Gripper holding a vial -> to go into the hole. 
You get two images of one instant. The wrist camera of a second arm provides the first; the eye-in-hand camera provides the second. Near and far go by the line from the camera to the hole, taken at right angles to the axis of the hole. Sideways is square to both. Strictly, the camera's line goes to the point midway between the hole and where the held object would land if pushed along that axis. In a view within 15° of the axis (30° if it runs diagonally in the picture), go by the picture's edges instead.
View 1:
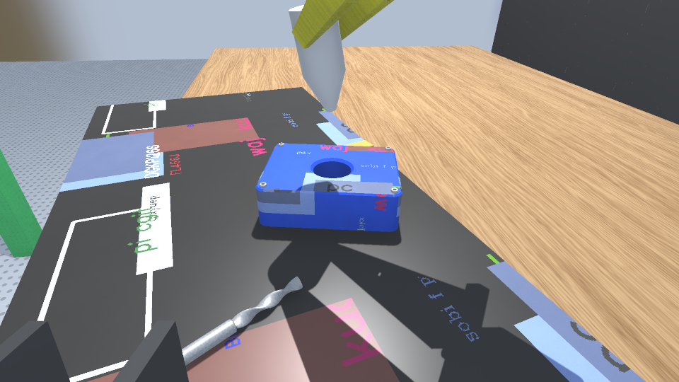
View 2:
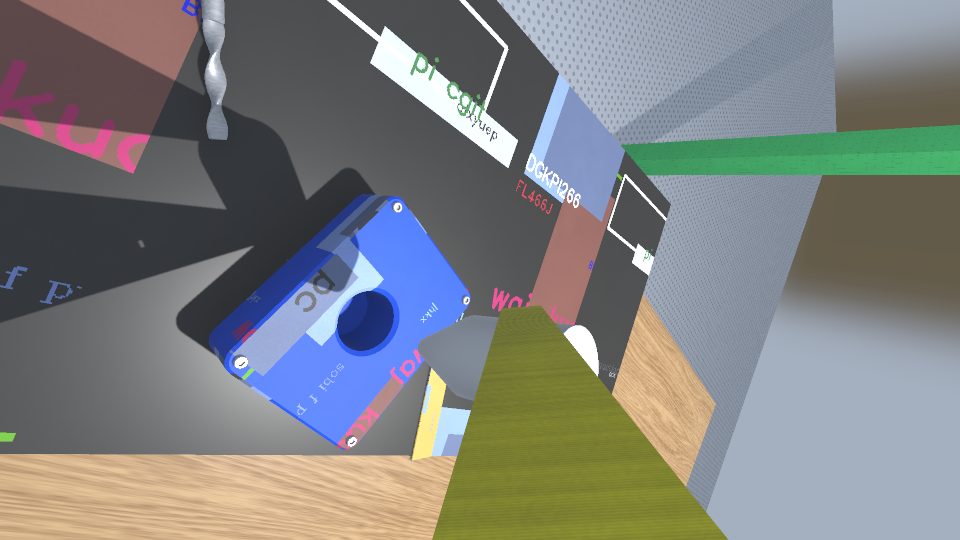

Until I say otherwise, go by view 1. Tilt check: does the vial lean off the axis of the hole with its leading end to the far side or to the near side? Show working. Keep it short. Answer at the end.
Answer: If it were straight, the vial would be seen about 71° from end-on
It's seen about 69° from end-on
Its back end leans 71 - 69 = 2° to the near side, so its leading end points to the far side
Answer: far side
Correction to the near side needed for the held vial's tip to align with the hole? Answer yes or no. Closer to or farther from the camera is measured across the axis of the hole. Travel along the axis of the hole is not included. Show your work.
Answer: View 1: leading end at (331, 109), hole at (332, 167)
View 2: leading end at (424, 347), hole at (368, 322)
Let g be the gap along the axis, d the offset away from view 1's camera, and s the offset to the right in view 1
s ≈ -1.2 mm
In view 1 it looks 38.8 mm out along the axis: 0.88 g + 0.47 d = 38.8
In view 2 it looks 22.7 mm out along the axis: 0.53 g + 0.83 d - 0.16 s = 22.7
Solving: g = 44.9 mm, d = -1.6 mm
Answer: no
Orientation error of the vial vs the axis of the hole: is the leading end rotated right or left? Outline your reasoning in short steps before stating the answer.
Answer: Leading end at (331, 109)
30 mm back along its center line: (322, 65)
If it were straight, that would be at (331, 63)
The difference has a component of 8.5 px left
At about 1.58 px/mm, that's 8.5 / 1.58 = 5.4 mm
Its back end leans asin(5.4 / 30) = 10° that way, so its leading end points right
Answer: right
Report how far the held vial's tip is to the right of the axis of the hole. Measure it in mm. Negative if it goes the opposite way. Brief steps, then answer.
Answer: Leading end at (331, 109), hole at (332, 167)
Gap along the axis ≈ 44.8 mm
Pushed straight in, it lands at (330, 168)
Its miss has a component of 1.6 px left
Scale that way ≈ 1.35 px/mm
Offset = 1.6 / 1.35 = 1.2 mm
Answer: -1.2
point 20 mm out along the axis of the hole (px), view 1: (332, 142)
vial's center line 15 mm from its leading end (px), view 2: (452, 352)
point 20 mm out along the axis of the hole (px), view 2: (391, 334)
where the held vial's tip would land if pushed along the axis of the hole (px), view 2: (368, 318)
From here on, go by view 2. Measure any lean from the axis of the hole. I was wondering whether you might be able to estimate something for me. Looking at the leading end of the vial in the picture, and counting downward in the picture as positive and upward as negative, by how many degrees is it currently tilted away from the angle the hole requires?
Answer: +11°
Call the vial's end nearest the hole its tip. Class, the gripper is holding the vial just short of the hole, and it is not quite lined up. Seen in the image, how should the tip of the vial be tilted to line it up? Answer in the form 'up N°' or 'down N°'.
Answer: up 11°
